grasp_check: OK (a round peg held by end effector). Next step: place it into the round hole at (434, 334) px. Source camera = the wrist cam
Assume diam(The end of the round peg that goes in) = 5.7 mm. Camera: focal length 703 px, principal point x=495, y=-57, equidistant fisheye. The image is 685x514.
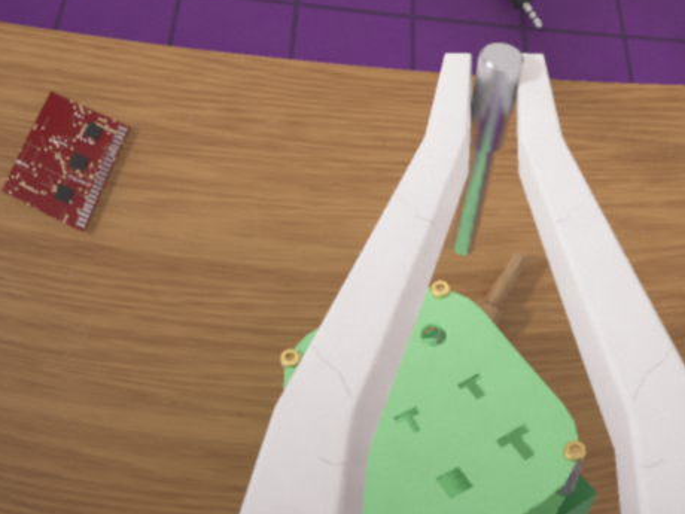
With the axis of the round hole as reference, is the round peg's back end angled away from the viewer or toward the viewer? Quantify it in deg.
1 degree toward

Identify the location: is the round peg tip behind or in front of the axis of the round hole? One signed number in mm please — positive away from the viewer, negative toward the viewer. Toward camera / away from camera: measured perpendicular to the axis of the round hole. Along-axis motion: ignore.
+13

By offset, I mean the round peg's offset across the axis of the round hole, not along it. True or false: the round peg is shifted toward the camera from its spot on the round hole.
False

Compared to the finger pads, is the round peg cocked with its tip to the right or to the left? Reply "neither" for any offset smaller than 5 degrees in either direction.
Left

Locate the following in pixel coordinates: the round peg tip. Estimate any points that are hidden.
x=462, y=246

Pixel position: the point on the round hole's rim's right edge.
x=447, y=333

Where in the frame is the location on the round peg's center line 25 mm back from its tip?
x=477, y=176

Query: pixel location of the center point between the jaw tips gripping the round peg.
x=494, y=73

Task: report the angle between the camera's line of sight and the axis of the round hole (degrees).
31

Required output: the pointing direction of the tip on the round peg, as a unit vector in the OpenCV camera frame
[-0.16, 0.87, 0.46]

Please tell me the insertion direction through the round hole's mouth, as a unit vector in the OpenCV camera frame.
[-0.01, 0.89, 0.47]

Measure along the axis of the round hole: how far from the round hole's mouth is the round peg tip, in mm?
18 mm

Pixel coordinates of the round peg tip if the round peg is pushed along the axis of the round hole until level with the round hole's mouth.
x=464, y=289

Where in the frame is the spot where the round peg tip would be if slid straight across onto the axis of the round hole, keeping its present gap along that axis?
x=429, y=293

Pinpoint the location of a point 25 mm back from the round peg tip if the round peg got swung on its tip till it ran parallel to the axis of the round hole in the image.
x=459, y=174
